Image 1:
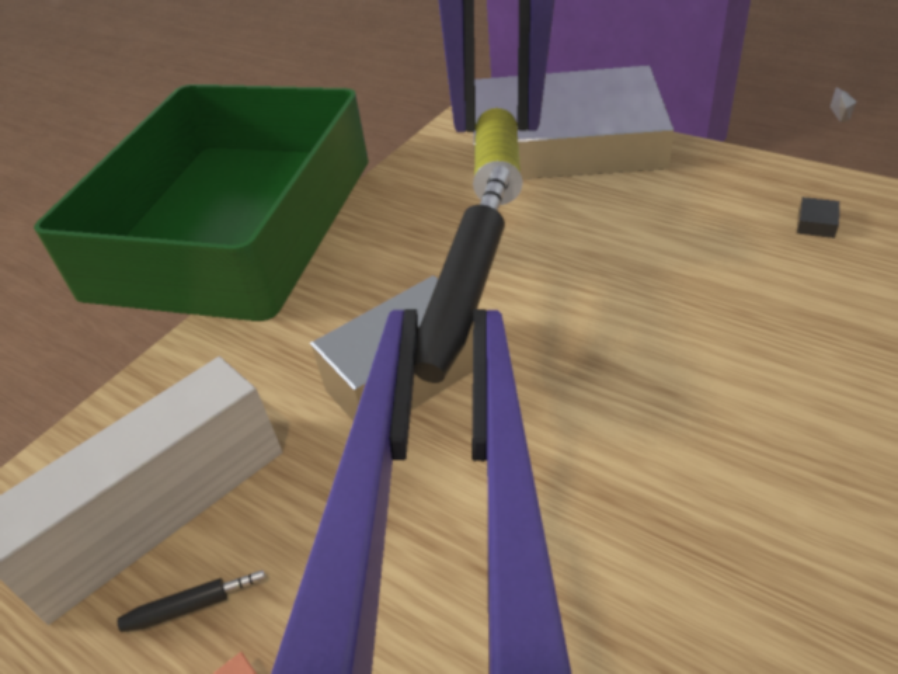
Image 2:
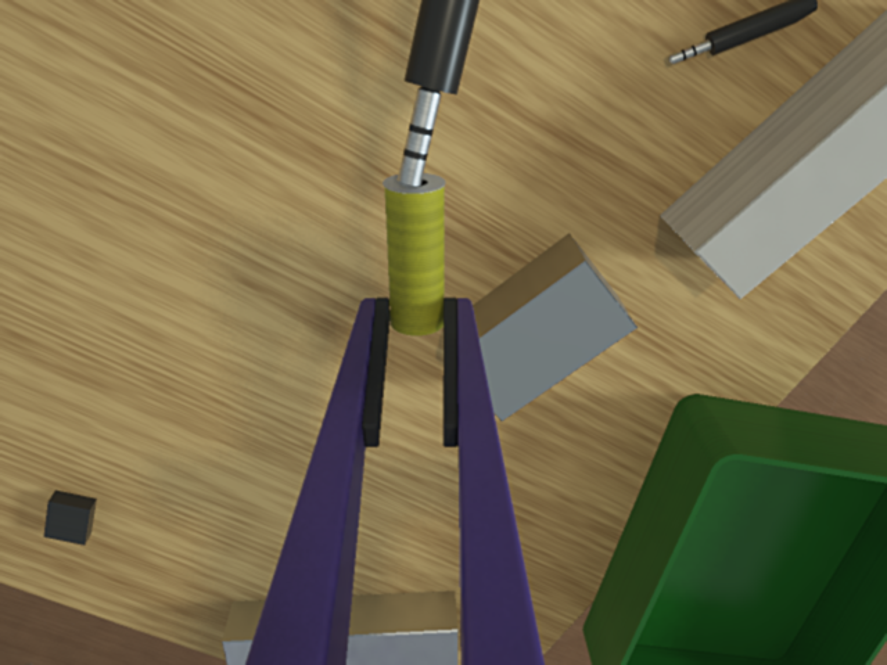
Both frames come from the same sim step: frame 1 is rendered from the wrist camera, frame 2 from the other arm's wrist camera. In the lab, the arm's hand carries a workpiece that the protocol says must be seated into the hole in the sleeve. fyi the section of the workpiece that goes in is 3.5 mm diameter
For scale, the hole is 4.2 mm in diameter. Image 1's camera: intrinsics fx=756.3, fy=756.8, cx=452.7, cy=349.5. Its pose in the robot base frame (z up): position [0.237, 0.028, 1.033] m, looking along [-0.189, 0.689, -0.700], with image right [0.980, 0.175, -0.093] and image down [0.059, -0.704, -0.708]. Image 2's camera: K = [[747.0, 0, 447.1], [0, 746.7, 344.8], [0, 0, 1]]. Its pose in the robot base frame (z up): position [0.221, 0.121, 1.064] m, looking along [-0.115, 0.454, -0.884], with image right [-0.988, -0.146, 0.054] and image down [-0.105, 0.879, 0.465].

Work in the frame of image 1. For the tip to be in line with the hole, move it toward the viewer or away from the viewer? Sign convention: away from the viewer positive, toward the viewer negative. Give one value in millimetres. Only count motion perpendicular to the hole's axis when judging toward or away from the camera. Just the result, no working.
2.7

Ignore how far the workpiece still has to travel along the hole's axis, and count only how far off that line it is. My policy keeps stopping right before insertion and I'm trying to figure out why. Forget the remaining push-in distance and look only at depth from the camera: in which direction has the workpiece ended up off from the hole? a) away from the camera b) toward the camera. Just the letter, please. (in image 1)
b

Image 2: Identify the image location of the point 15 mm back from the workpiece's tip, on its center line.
(432, 80)

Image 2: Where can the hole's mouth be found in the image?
(414, 182)

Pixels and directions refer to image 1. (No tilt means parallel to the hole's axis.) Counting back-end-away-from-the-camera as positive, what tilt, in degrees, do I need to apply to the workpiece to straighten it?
-10 degrees

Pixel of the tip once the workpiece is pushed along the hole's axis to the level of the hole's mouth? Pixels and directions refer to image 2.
(408, 189)

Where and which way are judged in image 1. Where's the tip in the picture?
(501, 171)

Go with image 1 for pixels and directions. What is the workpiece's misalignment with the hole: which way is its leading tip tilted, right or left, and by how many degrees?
Right, 14 degrees

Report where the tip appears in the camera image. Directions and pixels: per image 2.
(408, 185)

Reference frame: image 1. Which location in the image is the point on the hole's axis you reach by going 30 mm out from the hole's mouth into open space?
(500, 276)

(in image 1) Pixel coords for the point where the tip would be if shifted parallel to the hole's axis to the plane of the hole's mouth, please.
(501, 170)

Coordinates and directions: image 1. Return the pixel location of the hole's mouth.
(497, 183)

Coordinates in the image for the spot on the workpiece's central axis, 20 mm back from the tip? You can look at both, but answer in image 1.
(475, 244)

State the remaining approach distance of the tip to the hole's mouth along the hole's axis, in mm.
0.5 mm

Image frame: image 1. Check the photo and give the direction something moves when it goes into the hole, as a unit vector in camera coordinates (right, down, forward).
[0.03, -0.66, 0.75]

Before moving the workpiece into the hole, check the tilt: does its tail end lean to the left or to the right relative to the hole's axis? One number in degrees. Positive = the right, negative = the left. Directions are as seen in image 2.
15

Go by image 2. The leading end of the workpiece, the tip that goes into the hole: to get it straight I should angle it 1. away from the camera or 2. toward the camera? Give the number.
1

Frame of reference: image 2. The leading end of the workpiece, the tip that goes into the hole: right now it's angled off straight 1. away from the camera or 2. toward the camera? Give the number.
2
